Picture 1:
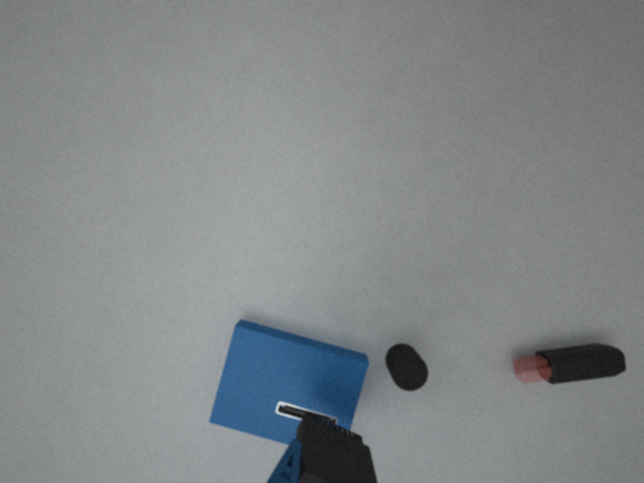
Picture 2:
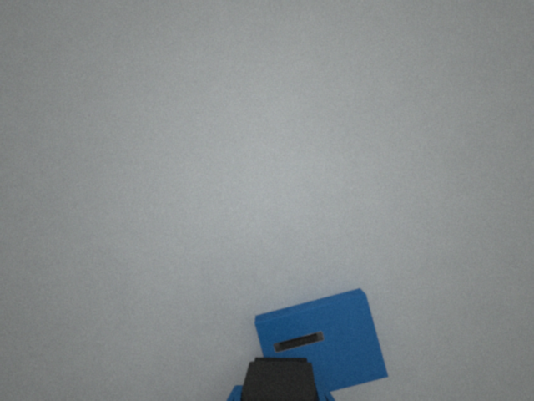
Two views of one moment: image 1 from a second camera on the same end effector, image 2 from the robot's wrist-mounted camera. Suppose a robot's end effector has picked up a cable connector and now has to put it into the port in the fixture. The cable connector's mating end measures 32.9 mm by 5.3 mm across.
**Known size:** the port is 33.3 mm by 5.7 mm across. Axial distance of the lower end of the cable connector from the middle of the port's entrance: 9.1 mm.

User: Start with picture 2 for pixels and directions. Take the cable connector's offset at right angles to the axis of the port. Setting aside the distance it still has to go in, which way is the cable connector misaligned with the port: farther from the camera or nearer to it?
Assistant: Farther
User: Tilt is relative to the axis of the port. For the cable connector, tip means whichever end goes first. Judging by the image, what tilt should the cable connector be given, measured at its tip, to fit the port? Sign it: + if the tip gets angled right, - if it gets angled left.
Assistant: -4°
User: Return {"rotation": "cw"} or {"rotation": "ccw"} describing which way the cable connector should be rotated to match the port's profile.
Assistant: {"rotation": "ccw"}
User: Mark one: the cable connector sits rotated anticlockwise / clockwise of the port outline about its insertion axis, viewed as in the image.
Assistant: clockwise
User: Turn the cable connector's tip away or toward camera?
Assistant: toward
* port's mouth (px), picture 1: (306, 415)
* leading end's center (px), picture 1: (332, 427)
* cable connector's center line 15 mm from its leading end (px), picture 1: (334, 452)
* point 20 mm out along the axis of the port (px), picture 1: (304, 441)
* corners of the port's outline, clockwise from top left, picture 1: (279, 402), (337, 418), (334, 428), (276, 412)
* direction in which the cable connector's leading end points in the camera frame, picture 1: [-0.03, -0.12, 0.99]
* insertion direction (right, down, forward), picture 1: [0.01, -0.02, 1.00]
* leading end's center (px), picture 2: (280, 361)
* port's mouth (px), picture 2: (298, 341)
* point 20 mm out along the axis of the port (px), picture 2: (302, 362)
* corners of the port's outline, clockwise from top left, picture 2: (273, 344), (321, 331), (323, 339), (275, 352)
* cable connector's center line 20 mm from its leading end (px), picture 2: (279, 384)
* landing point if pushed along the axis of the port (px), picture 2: (280, 352)
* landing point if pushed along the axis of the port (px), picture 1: (332, 416)
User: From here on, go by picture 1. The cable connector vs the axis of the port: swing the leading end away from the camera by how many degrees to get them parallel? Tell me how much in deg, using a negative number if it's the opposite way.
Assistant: +6
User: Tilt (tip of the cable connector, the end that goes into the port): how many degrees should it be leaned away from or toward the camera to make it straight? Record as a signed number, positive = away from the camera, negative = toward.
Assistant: 6°
